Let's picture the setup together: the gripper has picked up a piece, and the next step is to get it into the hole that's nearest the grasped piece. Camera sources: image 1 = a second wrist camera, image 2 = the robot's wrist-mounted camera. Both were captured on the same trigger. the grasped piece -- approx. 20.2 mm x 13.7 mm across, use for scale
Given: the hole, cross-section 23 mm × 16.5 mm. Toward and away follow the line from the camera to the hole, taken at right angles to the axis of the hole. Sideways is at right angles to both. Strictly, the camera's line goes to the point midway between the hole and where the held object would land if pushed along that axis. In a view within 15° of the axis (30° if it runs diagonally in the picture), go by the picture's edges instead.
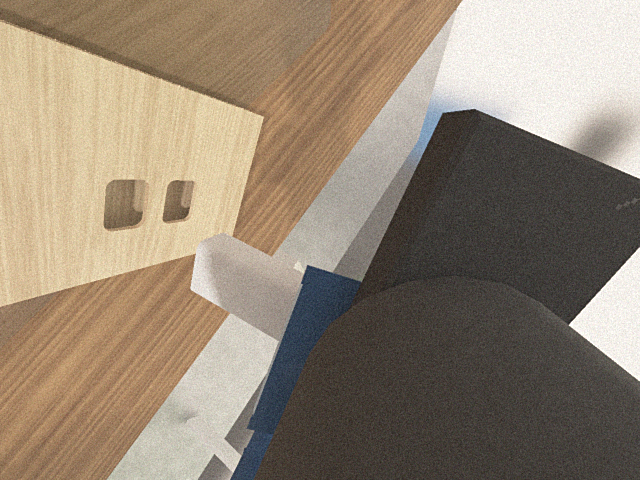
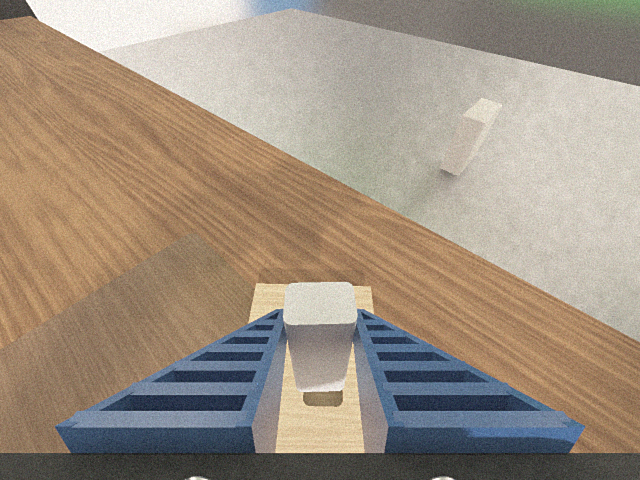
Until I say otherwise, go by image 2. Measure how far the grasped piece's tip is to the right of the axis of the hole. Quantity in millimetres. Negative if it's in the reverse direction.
-3

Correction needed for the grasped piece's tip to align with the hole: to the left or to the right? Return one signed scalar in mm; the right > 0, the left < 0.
3

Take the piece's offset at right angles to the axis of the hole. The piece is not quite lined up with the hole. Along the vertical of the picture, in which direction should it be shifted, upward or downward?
Upward

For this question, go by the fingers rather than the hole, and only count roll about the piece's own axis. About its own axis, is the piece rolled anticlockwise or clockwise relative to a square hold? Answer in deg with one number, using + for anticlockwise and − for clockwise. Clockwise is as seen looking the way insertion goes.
2

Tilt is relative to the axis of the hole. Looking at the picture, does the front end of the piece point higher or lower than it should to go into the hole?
lower

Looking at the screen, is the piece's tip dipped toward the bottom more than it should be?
Yes
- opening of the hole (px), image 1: (127, 205)
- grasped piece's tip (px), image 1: (208, 261)
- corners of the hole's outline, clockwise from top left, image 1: (106, 179), (150, 179), (144, 227), (102, 232)
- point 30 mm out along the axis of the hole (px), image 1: (174, 238)
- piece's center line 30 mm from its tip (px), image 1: (282, 301)
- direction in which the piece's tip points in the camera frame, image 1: [-0.88, -0.42, 0.20]
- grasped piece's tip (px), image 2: (319, 373)
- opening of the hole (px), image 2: (323, 389)
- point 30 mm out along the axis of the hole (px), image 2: (324, 378)
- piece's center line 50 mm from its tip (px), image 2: (319, 311)
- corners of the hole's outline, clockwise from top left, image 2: (304, 373), (342, 374), (343, 406), (302, 405)
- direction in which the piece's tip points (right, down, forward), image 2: [0.00, 0.72, 0.69]
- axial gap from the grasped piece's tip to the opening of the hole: 51 mm
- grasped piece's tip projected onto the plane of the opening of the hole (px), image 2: (318, 393)
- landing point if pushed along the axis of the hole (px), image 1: (122, 200)

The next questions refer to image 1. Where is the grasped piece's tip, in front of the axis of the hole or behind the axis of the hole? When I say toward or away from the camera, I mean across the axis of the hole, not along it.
in front

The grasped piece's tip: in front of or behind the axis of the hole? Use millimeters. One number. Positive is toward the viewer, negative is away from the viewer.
3

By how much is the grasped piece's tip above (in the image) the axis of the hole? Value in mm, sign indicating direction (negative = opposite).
1
